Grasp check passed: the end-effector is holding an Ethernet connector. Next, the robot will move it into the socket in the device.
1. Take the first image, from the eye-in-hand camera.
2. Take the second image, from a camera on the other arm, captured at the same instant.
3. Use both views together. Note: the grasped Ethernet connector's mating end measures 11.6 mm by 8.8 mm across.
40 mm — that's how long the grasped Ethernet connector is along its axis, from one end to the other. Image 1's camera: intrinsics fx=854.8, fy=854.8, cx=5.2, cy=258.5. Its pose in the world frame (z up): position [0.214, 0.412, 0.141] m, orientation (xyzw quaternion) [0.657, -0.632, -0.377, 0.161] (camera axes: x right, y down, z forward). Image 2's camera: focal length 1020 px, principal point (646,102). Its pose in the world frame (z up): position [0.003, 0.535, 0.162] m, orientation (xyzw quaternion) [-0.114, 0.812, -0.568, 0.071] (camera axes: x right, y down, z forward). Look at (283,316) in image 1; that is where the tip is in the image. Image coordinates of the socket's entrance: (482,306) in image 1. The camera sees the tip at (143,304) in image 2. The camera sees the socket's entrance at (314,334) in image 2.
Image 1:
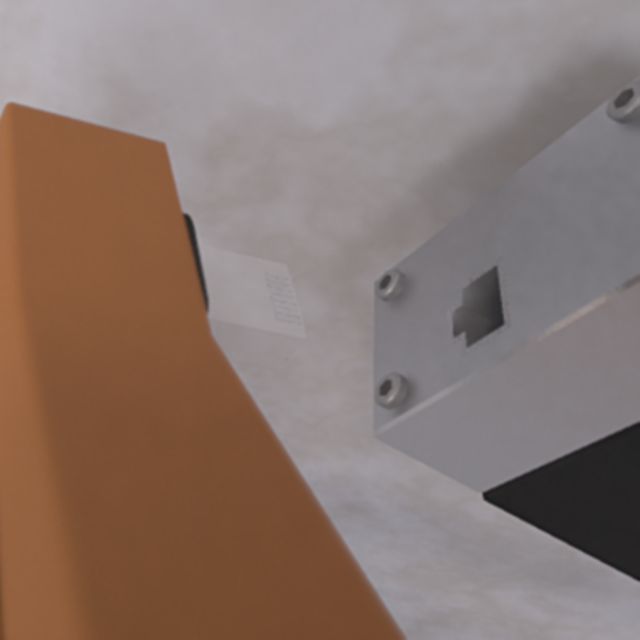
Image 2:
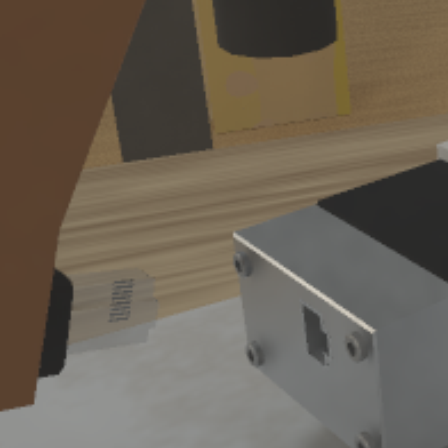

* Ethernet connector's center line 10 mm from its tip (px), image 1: (213,300)
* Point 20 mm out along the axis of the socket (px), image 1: (366,242)
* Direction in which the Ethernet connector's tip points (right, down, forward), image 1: [0.95, 0.21, 0.24]
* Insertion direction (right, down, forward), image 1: [0.88, 0.46, 0.09]
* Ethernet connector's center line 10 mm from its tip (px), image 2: (84,312)
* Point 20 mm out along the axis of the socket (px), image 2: (219,376)
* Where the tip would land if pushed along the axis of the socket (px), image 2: (305,244)
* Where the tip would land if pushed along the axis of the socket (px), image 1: (491,427)
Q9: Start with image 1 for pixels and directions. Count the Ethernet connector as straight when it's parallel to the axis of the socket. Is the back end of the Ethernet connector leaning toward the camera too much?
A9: Yes
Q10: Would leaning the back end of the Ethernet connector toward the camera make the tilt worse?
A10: Yes
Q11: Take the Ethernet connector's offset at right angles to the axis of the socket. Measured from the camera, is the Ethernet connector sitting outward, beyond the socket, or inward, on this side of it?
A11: Inward
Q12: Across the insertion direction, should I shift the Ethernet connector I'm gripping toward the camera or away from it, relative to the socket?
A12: I should shift it away from the camera.
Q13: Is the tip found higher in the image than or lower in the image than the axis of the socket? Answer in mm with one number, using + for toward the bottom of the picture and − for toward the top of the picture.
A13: 13.8
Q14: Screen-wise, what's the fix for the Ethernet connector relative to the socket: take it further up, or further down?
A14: Take it further up on the screen.
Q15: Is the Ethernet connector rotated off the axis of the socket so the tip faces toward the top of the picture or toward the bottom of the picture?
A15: Up
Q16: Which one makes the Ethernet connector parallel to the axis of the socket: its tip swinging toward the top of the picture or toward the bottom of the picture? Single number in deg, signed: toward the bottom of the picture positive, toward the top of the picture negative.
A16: 13
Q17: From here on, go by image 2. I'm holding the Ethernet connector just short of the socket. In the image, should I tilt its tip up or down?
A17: Up
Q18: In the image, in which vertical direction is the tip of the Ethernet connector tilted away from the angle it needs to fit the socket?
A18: Down
